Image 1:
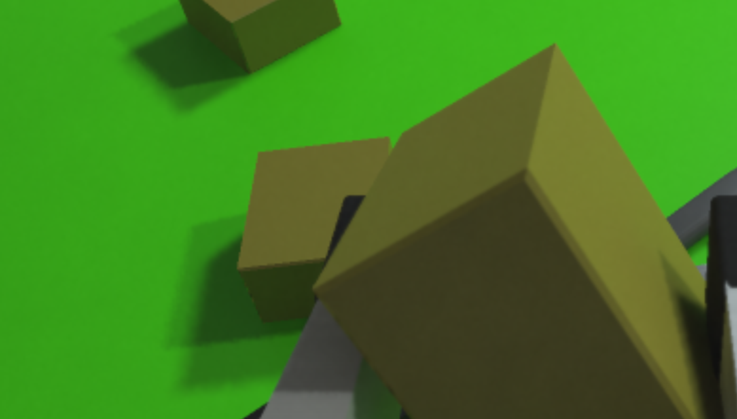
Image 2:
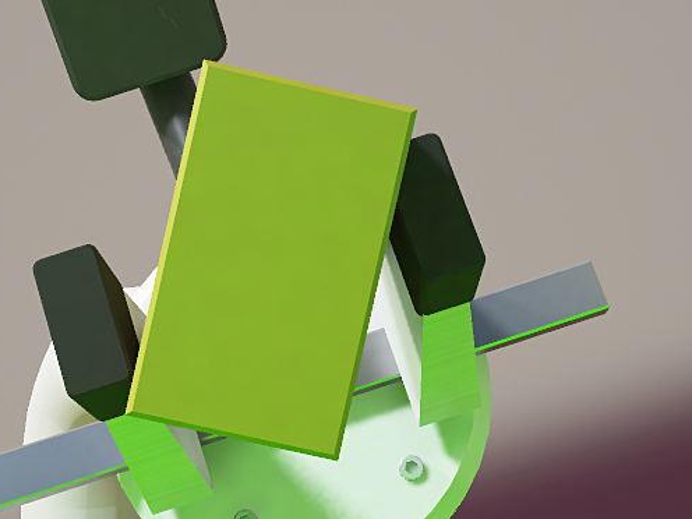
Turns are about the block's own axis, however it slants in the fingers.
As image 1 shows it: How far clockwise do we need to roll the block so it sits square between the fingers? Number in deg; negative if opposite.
+31
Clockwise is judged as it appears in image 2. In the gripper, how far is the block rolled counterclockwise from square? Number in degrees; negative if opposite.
-31
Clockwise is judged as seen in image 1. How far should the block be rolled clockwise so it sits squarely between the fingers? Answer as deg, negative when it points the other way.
+31
